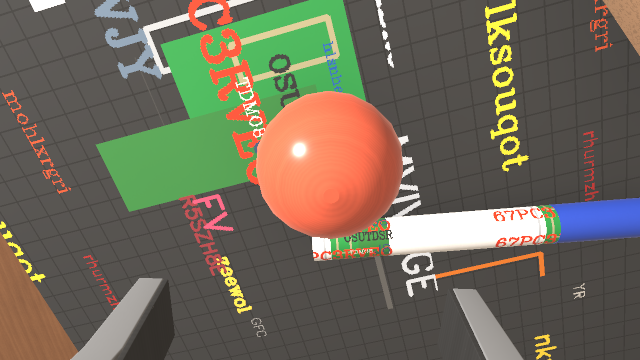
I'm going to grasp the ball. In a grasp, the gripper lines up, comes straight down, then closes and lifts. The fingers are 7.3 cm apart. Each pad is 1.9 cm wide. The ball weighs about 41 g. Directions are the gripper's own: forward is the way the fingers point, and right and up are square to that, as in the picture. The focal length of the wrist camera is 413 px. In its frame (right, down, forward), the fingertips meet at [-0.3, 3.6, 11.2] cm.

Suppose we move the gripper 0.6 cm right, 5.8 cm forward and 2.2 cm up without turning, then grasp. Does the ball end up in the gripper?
Yes.
